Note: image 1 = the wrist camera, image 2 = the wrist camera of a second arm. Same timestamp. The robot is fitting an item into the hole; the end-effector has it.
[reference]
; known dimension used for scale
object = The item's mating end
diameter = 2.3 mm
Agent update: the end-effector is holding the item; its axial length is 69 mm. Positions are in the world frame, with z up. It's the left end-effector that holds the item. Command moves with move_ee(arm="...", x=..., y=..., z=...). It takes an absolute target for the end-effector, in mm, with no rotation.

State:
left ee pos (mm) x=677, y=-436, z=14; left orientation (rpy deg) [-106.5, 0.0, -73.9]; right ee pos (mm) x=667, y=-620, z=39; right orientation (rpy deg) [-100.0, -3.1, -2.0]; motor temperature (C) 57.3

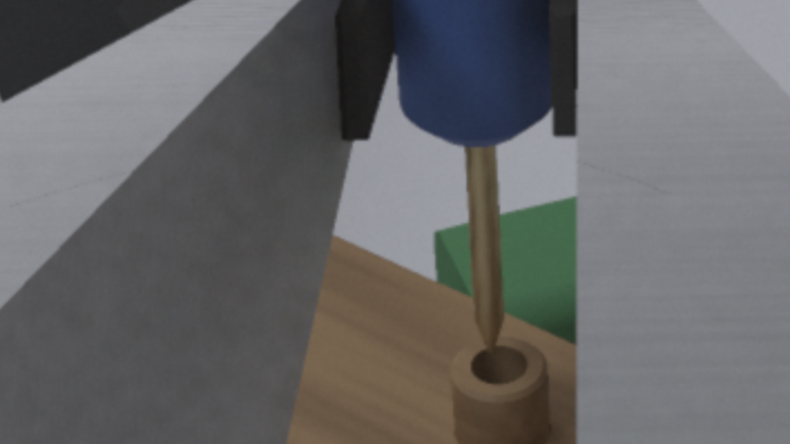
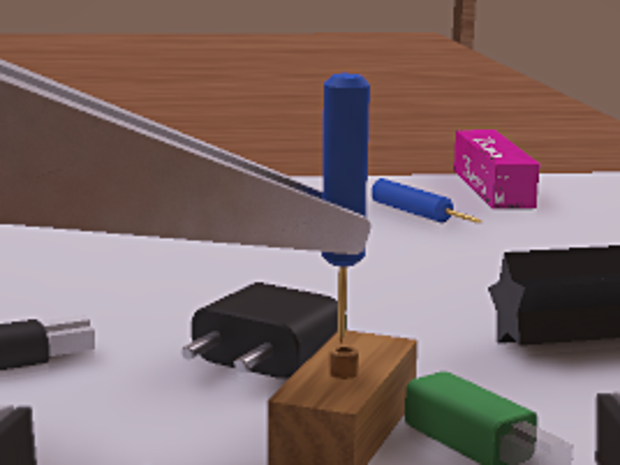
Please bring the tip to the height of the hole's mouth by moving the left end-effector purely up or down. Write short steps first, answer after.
Now at x=677, y=-436, z=14
Move by x=0, y=0, z=-2
x: 677 + 0 = 677
y: -436 + 0 = -436
z: 14 - 2 = 12
=> move_ee(arm="left", x=677, y=-436, z=12)
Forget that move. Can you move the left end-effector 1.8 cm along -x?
move_ee(arm="left", x=659, y=-436, z=14)
